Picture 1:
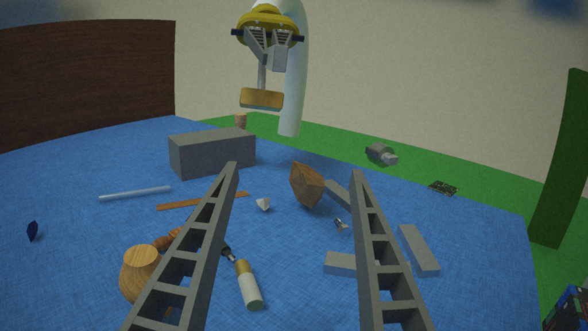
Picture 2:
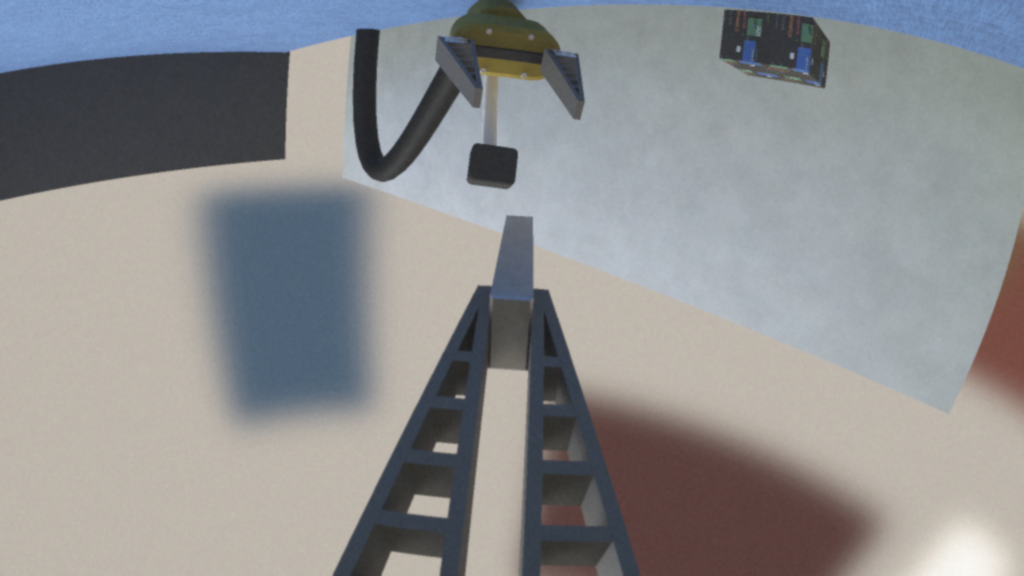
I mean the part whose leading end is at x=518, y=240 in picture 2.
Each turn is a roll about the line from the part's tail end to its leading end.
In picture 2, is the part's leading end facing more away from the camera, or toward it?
away

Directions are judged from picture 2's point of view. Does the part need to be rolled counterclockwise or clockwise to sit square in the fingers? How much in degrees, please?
0°

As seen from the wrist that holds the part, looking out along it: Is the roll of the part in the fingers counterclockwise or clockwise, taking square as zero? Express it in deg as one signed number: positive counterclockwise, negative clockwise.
0
